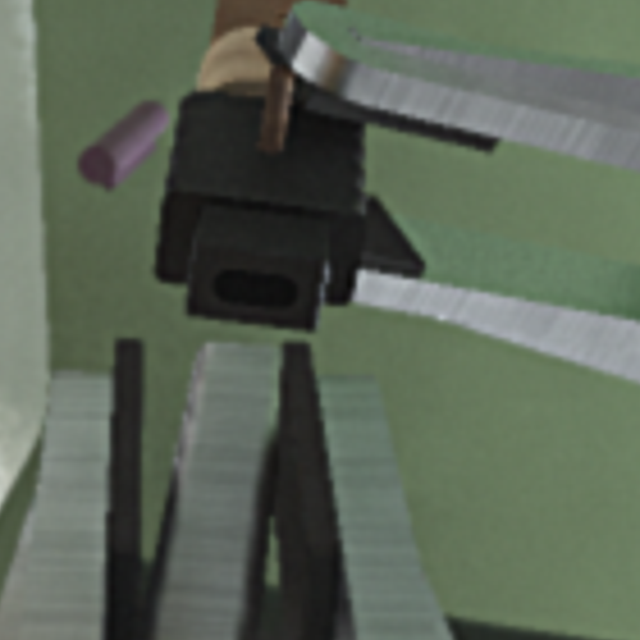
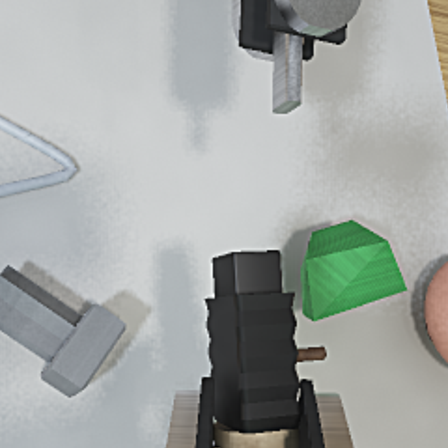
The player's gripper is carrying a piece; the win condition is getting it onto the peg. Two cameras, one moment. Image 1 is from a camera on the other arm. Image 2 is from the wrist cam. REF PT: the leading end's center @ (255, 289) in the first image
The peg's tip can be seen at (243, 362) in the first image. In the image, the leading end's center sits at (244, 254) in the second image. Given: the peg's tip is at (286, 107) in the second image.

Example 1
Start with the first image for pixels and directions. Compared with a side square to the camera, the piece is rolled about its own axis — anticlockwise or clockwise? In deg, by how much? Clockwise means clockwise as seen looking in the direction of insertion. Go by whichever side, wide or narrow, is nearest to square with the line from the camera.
anticlockwise, 3.2°
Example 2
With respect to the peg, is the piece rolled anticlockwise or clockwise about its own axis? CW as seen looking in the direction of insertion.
anticlockwise
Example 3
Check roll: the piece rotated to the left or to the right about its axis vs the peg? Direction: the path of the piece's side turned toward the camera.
right
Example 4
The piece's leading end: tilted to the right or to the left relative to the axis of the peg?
right
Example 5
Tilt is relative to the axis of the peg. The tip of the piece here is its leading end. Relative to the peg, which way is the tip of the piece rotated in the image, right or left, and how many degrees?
Right, 2.4 degrees
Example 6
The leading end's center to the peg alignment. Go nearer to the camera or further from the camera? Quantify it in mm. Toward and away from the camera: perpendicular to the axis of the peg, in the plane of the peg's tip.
nearer, 8 mm
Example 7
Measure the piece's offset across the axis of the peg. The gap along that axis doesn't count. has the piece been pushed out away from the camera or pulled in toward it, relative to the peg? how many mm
pushed out away from the camera, 8 mm
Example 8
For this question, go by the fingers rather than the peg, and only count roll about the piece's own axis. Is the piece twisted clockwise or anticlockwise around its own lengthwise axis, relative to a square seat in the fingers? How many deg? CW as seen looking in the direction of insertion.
clockwise, 17.1°
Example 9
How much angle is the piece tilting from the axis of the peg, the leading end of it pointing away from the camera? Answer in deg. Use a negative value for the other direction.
5.6
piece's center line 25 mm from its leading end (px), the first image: (265, 177)
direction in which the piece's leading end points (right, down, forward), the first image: [-0.08, 0.56, -0.82]
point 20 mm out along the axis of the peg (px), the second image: (284, 204)
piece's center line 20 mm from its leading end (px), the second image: (250, 352)
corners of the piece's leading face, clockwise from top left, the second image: (211, 257), (232, 251), (281, 249), (256, 256)
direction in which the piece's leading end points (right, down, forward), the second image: [-0.06, -1.00, -0.07]
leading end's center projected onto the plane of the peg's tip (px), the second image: (248, 102)
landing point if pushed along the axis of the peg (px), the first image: (231, 436)
